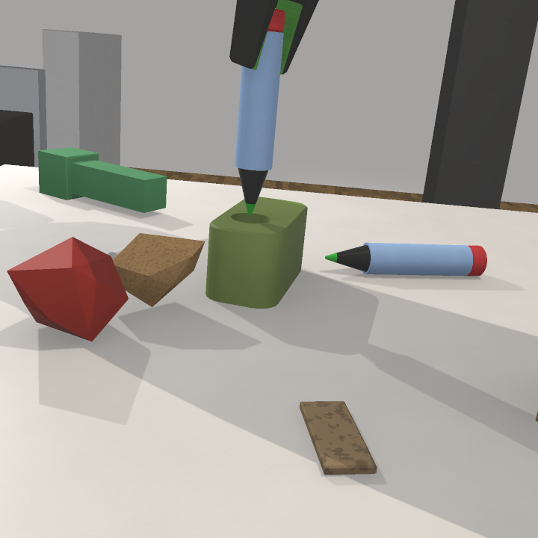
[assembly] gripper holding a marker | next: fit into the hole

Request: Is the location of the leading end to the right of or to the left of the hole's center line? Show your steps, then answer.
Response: Leading end at [249, 214], hole at [251, 218]
Gap along the axis ≈ 1.9 mm
Pushed straight in, it lands at [249, 218]
Its miss has a component of 1.5 px to the left
Scale that way ≈ 2.0 px/mm
Offset = 1.5 / 2.0 = 0.8 mm
Answer: Left
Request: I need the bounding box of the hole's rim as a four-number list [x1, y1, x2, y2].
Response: [230, 212, 271, 223]
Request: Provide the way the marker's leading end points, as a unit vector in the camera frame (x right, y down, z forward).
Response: [-0.08, 0.94, 0.32]
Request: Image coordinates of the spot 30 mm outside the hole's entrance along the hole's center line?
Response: [255, 158]
